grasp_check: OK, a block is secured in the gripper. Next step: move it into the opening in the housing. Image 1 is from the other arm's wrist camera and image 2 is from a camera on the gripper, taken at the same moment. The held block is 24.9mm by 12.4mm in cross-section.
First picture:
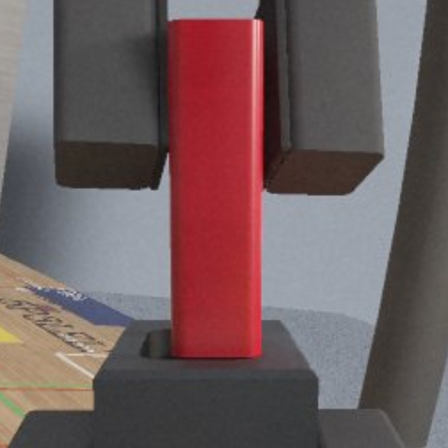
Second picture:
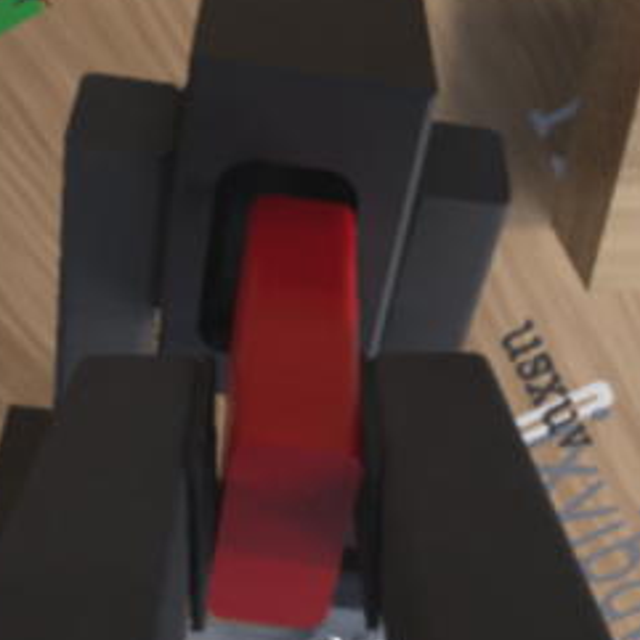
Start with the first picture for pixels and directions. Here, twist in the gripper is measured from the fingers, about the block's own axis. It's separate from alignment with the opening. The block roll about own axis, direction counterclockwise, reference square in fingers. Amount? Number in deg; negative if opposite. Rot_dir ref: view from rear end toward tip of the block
-8

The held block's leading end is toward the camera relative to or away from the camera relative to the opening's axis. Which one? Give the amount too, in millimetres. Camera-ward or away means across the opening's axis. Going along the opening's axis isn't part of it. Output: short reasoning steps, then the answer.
The first picture: tip at (215, 343), opening at (200, 342)
The second picture: tip at (290, 282), opening at (275, 266)
Let g be the gap along the axis, d the offset away from the first picture's camera, and s the offset to the right in the first picture
s ≈ 2.2 mm
In the first picture it looks -0.1 mm out along the axis: 0.99 g + 0.16 d = -0.1
In the second picture it looks 1.8 mm out along the axis: 0.57 g - 0.82 d + 0.08 s = 1.8
Solving: g = 0.2 mm, d = -1.8 mm
=> toward, 1.8 mm

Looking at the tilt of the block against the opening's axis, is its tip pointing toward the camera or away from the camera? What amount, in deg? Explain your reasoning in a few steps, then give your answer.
If it were straight, the block would be seen about 81° from end-on
It's seen about 81° from end-on
Its rear end leans 81 - 81 = 0°
=> 0 deg
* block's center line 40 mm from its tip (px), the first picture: (214, 64)
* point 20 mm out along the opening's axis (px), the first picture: (200, 209)
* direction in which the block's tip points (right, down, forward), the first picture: [0.00, 0.98, 0.19]
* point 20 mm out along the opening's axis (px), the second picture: (269, 368)
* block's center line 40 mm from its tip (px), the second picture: (282, 513)
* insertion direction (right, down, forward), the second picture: [0.00, -0.56, 0.83]
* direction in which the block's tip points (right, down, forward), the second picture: [0.00, -0.56, 0.83]
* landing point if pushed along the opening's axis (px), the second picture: (290, 281)
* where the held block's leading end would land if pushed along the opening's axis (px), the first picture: (215, 344)
